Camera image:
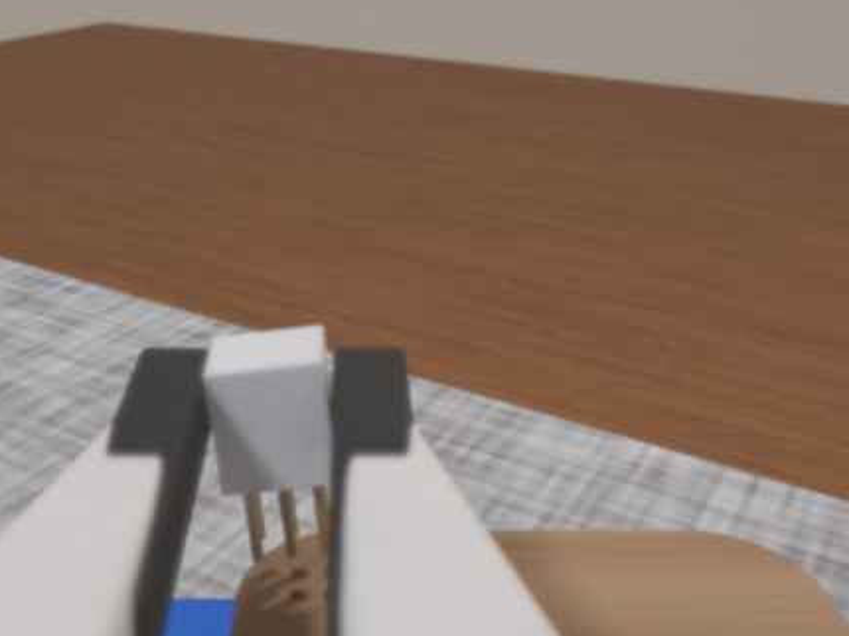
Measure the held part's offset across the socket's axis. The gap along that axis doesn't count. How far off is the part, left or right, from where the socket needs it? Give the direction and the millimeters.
3.8 mm left
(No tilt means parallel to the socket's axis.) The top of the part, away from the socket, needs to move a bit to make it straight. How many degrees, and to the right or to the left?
7.0° to the right
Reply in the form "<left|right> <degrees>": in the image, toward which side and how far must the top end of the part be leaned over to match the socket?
right 7.0
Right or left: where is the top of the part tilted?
left
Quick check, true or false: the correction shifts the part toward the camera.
True
